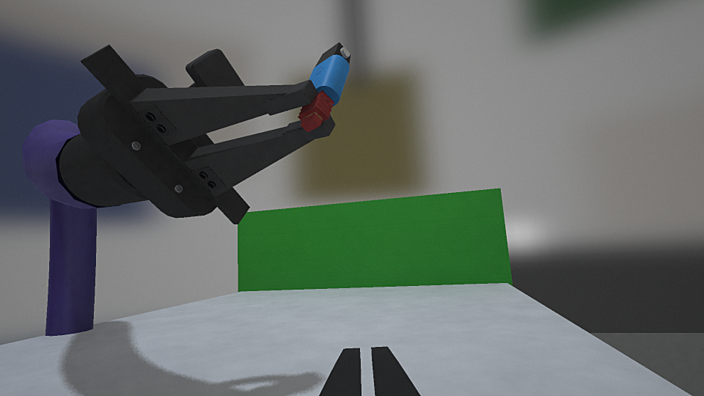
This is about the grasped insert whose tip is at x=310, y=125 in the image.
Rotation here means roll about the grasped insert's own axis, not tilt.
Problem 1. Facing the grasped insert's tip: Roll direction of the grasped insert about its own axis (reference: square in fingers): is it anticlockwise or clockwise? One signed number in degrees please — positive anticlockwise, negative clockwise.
+12
